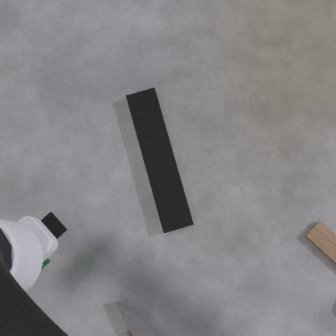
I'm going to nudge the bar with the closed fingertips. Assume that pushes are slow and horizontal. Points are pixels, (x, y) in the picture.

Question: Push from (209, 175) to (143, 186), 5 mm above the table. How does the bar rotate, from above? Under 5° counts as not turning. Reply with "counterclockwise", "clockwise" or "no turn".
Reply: clockwise
